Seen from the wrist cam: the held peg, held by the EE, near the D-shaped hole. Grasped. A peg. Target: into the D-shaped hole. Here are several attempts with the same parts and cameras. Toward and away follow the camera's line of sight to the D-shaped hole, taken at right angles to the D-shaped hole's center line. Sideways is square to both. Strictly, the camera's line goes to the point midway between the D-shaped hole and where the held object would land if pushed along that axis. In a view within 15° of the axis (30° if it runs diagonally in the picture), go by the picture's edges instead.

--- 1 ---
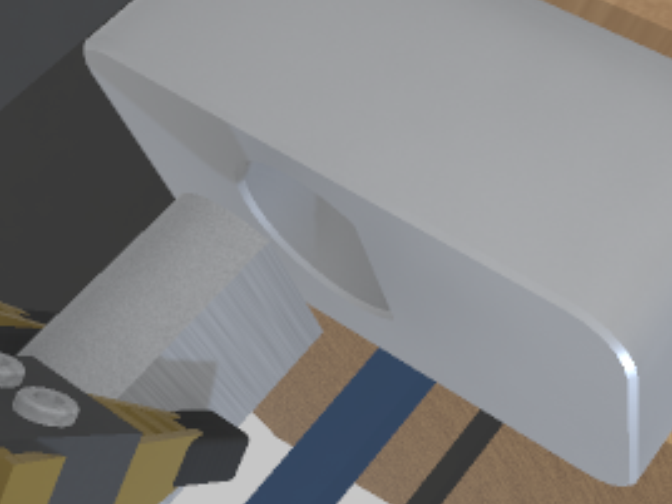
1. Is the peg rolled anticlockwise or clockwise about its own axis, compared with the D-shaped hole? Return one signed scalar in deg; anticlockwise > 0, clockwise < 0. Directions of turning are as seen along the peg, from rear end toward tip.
2.2

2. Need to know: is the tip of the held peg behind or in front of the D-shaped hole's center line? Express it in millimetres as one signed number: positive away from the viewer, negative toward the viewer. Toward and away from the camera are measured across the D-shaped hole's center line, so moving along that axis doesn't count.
-6.9

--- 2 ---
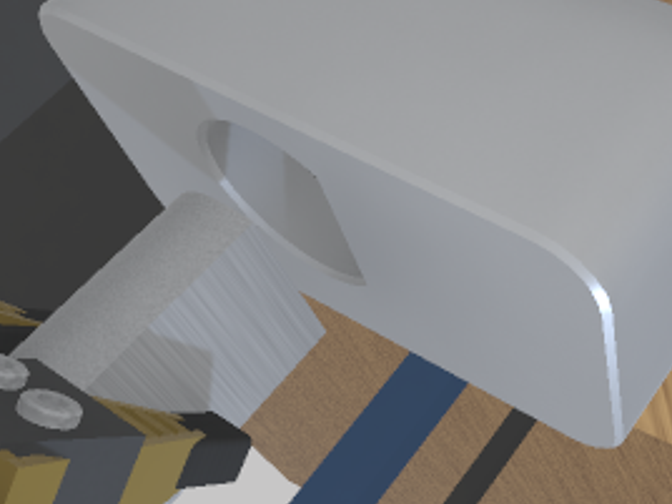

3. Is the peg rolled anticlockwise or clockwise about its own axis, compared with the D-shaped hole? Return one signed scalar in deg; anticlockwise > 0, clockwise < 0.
12.2

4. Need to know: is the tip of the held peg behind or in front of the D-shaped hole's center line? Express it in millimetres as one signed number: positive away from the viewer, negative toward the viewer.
-2.3

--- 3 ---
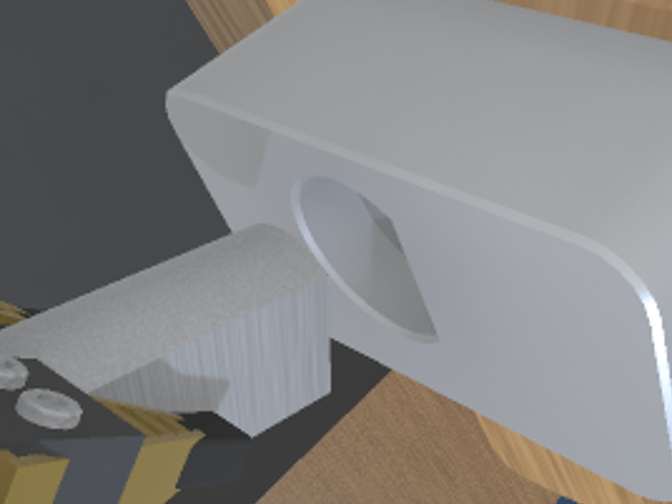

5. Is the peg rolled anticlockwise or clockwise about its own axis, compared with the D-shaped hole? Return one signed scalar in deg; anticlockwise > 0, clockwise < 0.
-11.2

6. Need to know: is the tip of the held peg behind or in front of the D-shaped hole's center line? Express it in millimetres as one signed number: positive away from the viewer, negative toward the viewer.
-1.5

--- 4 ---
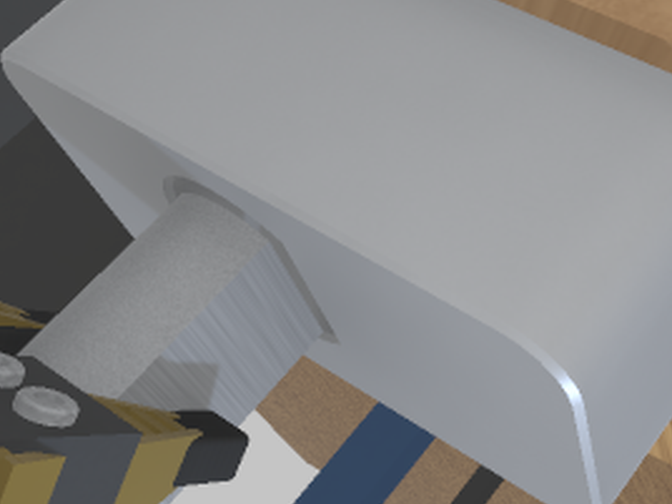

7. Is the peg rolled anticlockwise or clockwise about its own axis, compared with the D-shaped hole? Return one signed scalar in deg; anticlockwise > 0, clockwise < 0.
0.0

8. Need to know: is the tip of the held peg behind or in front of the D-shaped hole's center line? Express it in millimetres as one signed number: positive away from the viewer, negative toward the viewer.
0.0

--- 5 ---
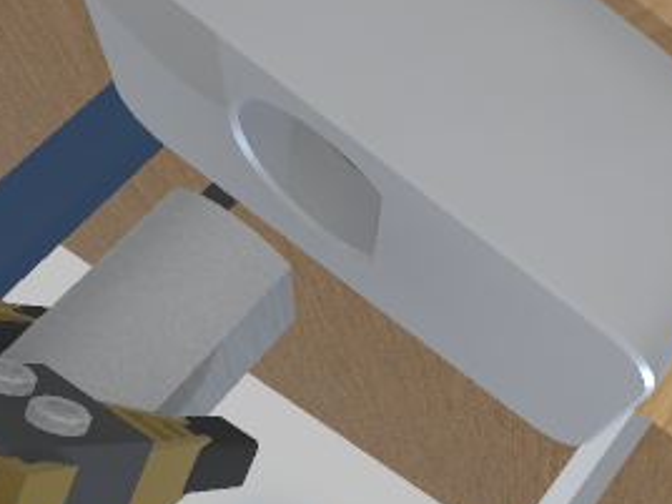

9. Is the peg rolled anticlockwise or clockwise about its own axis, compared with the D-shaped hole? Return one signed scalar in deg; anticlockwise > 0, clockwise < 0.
0.0

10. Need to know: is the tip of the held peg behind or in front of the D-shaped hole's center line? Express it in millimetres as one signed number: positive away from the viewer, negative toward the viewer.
-0.8

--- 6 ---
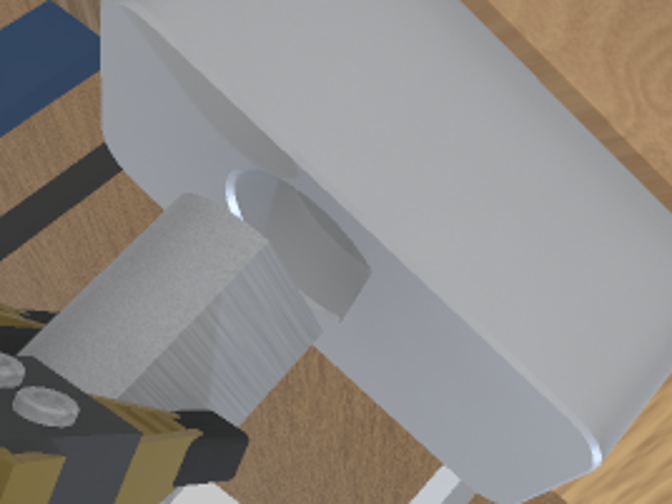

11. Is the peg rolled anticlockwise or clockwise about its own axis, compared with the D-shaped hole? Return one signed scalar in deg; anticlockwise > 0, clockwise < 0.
30.5

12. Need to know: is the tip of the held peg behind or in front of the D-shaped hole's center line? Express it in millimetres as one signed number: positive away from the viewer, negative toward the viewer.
-15.2

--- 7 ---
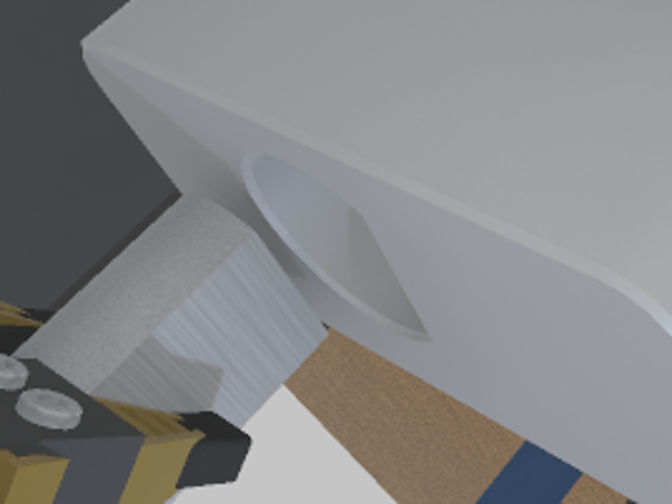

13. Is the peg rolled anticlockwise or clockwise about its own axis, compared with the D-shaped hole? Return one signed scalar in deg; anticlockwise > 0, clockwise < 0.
1.6

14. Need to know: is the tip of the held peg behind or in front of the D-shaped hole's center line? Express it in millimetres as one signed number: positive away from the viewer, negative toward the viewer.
18.0

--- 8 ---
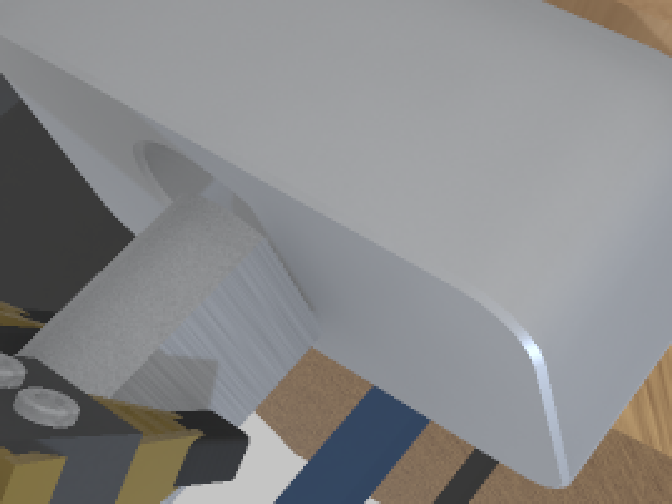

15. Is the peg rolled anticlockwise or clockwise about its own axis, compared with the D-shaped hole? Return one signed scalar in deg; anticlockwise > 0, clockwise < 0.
3.3
